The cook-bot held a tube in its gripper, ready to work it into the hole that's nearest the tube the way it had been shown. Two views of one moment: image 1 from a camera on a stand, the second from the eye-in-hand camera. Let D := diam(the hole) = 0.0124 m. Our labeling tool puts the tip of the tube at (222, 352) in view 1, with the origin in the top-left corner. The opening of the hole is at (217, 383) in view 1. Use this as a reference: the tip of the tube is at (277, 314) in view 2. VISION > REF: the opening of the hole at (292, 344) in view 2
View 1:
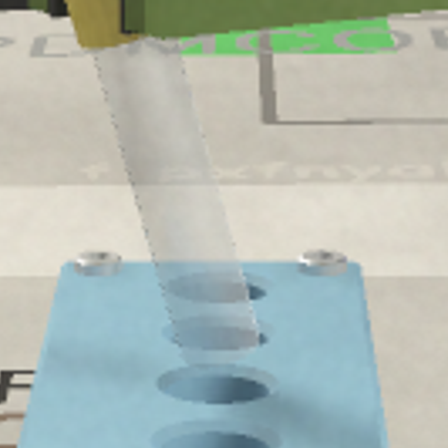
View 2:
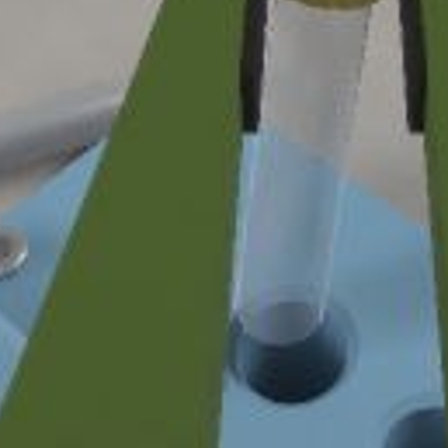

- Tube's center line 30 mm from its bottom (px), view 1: (154, 117)
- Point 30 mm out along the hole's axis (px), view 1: (218, 139)
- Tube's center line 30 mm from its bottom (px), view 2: (312, 73)
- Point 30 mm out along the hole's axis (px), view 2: (286, 154)
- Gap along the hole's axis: 4.4 mm
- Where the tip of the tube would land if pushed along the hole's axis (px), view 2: (278, 339)
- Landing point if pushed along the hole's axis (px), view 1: (222, 387)
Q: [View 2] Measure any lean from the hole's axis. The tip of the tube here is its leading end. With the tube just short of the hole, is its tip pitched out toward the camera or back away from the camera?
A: Out toward the camera
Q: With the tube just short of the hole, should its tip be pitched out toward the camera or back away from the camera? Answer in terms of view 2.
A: Back away from the camera
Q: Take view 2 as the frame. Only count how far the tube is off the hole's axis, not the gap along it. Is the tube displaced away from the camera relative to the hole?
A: Yes
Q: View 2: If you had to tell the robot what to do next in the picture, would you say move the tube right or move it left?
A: I'd say move it right.
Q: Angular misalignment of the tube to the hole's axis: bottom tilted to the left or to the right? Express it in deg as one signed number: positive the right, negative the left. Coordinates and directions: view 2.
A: -8
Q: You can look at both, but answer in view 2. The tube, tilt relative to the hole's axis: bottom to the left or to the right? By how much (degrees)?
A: Left, 8°
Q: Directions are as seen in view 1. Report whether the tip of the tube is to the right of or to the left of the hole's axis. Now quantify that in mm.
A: Right, 0.5 mm
